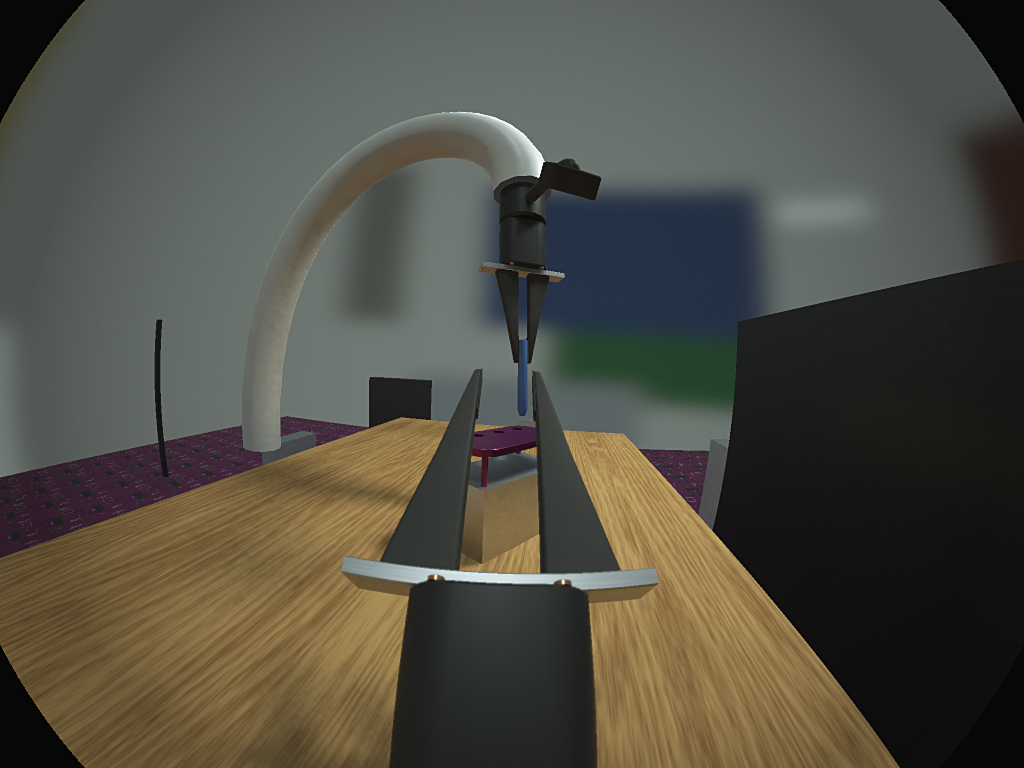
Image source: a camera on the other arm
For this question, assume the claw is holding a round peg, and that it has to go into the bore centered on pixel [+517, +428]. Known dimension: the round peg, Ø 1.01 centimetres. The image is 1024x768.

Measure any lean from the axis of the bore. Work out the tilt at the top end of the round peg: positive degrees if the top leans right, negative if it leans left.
-3°

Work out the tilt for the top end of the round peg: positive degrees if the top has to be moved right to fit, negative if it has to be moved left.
+3°

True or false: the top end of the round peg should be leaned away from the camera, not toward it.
False

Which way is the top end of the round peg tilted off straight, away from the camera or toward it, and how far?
Away from the camera, 9 degrees

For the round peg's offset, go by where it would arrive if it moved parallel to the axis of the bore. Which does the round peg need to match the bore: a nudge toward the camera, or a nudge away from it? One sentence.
It needs a nudge toward the camera.

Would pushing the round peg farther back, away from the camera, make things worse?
Yes

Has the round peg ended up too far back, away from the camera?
Yes

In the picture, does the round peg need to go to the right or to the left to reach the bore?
It needs to go to the left.
